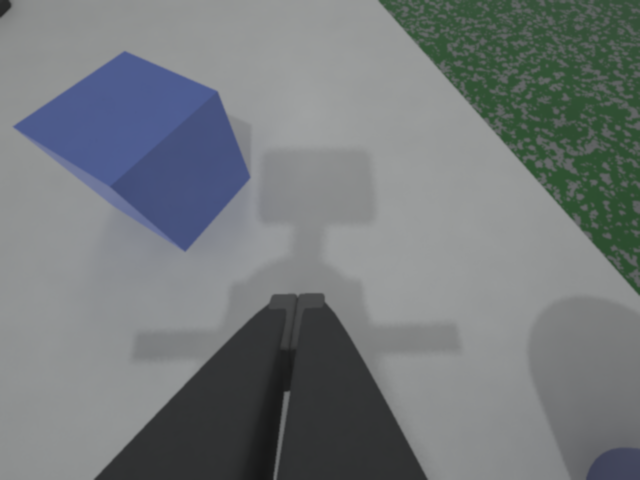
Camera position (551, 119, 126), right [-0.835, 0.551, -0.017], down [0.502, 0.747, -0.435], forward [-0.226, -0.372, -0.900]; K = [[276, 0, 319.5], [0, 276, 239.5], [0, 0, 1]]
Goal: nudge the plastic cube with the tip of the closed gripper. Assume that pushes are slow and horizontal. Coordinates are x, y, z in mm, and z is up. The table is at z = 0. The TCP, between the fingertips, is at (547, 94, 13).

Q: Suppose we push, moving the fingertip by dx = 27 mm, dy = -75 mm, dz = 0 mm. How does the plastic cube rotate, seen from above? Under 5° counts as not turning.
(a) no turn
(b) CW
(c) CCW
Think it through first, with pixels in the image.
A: The push goes from (298, 310) to (169, 211).
In the image, it goes mostly left.
The center of mass is at (156, 157). Projected to the push's height, it's at (171, 176).
The push's line passes below the center of mass.
Pushing left, below the center of mass, turns it clockwise.
Answer: b

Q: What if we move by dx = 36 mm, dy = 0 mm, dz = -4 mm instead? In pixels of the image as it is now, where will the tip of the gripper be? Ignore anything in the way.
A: (220, 364)

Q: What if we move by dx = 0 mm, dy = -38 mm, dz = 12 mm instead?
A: (248, 227)

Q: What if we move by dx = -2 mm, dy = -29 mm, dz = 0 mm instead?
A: (268, 253)
